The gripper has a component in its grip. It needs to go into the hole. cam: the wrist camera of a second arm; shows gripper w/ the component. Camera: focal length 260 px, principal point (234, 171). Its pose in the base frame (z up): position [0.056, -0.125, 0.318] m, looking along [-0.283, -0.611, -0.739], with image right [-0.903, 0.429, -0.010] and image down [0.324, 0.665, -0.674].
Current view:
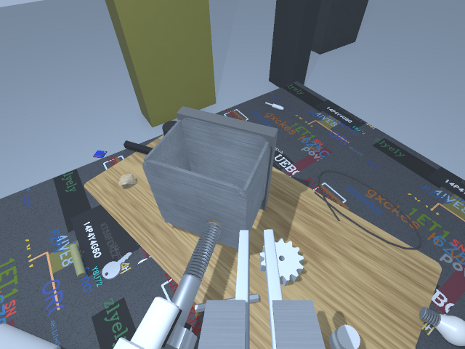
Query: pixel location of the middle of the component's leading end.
(213, 226)
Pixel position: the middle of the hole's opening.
(213, 224)
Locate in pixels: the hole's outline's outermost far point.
(211, 228)
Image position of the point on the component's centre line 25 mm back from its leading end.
(205, 245)
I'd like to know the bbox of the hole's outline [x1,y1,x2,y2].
[205, 219, 221, 229]
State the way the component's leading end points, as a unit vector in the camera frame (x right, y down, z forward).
[0.29, -0.68, 0.67]
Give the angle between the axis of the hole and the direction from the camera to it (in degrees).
64°
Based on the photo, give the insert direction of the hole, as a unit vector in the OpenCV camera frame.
[0.38, -0.69, 0.62]
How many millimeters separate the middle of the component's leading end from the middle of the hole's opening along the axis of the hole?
2 mm
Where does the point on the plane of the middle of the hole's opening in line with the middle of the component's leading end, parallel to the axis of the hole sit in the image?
(214, 224)
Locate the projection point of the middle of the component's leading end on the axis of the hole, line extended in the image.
(212, 226)
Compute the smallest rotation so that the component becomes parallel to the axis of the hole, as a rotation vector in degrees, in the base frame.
[-2, 2, -5]
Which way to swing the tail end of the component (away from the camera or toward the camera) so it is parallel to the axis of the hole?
Away
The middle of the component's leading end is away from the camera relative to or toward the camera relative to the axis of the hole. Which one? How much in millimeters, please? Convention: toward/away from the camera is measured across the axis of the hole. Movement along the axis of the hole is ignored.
Hard to tell from this view: somewhere between 9 mm toward and 2 mm away. I'd look again from closer, or from another side.
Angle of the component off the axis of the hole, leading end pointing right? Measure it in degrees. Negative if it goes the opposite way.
-4
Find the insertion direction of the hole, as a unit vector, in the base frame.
[-0.74, -0.68, 0.00]
